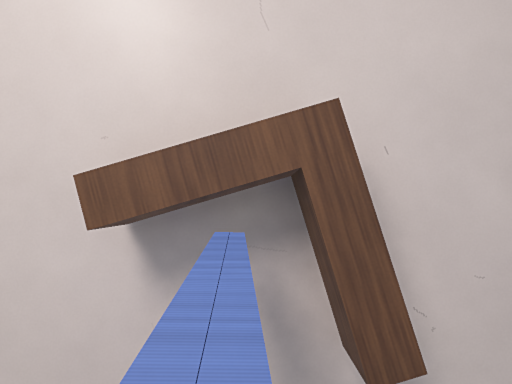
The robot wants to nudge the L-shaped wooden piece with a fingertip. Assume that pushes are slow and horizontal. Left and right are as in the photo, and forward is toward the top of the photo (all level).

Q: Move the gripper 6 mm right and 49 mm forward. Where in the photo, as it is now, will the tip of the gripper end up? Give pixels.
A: (245, 114)

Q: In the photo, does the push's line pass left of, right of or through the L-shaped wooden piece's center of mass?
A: Left of it

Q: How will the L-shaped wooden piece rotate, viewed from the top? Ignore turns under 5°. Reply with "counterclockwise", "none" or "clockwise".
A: clockwise

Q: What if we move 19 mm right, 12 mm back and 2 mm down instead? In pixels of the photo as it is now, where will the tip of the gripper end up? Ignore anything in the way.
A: (278, 268)

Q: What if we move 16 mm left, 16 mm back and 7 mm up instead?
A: (183, 287)
